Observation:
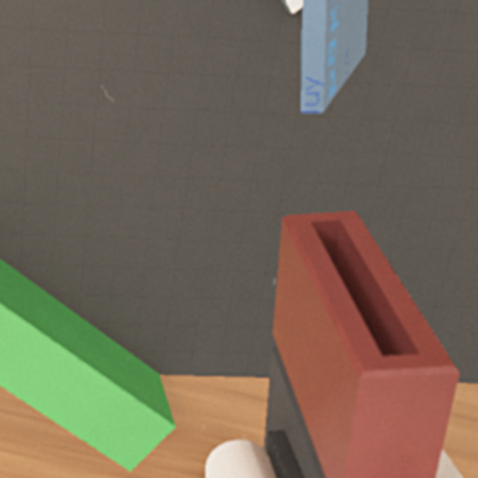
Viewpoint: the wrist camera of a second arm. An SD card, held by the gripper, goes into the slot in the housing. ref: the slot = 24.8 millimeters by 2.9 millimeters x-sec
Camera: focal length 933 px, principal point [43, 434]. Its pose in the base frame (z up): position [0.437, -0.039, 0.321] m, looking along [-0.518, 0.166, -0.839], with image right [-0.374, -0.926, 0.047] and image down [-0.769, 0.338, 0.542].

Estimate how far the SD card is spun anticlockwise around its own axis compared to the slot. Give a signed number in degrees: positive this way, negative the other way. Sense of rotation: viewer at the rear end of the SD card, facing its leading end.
-24
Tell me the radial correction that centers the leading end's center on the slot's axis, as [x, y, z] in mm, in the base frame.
[0.0, 5.8, 27.5]
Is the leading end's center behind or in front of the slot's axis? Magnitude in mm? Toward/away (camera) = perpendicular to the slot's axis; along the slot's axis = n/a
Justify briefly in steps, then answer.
Leading end at [335, 82], slot at [358, 279]
Gap along the axis ≈ 8.5 mm
Pushed straight in, it lands at [327, 160]
Its miss has a component of 116.3 px away from the viewer
Scale that way ≈ 4.19 px/mm
Offset = 116.3 / 4.19 = 27.8 mm
Answer: Behind, 27.8 mm
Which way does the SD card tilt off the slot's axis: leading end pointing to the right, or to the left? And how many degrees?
Right, 4 deg
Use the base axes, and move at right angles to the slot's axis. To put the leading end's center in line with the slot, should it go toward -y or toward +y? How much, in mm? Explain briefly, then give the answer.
Move to the right ≈ 4.2 mm, along [-0.30, -0.89, 0.34]
Move away from the viewer ≈ -27.8 mm, along [-0.05, -0.34, -0.94]
y: 4.2 × -0.89 + -27.8 × -0.34 = 5.7 mm
Answer: +y, 5.7 mm
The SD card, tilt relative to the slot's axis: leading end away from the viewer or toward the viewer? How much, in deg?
Toward, 3 deg
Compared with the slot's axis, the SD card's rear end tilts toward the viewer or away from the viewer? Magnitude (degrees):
Away, 3 deg
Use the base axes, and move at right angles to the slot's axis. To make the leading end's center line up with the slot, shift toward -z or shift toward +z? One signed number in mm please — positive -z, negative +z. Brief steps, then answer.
Move to the right ≈ 4.2 mm, along [-0.30, -0.89, 0.34]
Move away from the viewer ≈ -27.8 mm, along [-0.05, -0.34, -0.94]
z: 4.2 × 0.34 + -27.8 × -0.94 = 27.6 mm
Answer: -27.6
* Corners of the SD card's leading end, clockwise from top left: [346, 56], [365, 55], [323, 113], [301, 114]
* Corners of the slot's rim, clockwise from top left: [310, 221], [340, 219], [420, 354], [382, 356]
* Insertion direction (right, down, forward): [0.08, 0.80, 0.60]
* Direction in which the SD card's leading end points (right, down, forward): [0.13, 0.84, 0.53]
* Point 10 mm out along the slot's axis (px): [374, 168]
